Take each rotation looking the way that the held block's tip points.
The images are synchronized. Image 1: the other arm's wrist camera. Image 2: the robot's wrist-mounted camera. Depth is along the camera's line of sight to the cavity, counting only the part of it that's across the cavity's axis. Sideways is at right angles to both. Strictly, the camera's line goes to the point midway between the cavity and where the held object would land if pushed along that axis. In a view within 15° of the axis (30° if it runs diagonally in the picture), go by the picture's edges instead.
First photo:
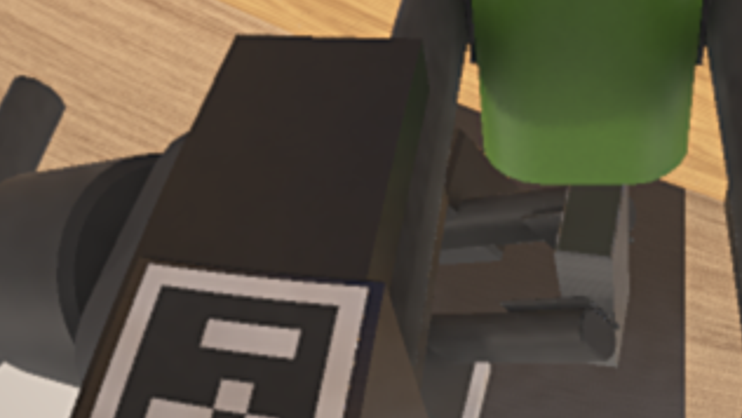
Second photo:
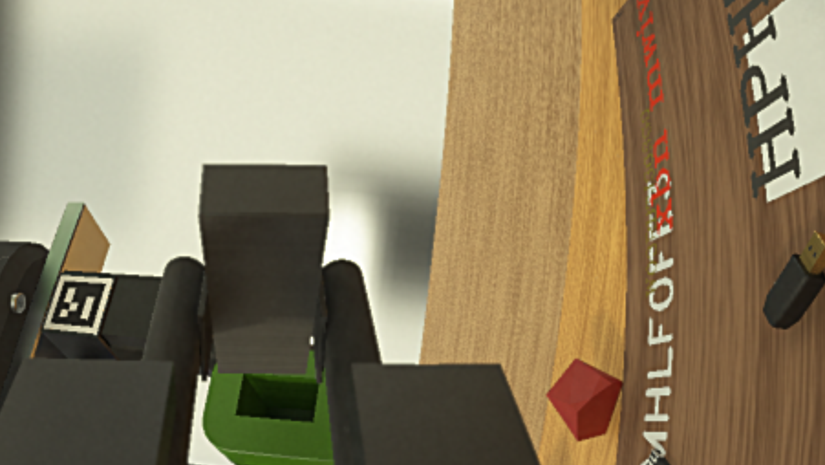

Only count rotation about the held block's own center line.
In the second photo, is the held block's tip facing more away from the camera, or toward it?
Away
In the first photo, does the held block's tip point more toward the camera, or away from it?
Toward
